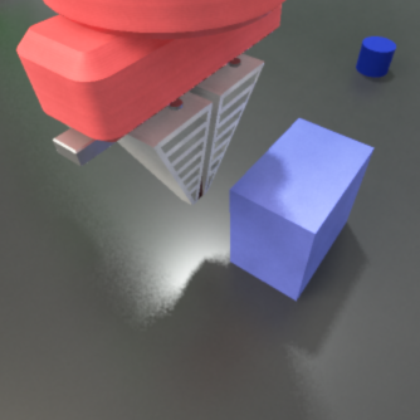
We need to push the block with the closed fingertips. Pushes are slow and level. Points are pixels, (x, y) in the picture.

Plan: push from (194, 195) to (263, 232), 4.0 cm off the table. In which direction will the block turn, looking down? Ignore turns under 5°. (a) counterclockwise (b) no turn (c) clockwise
a
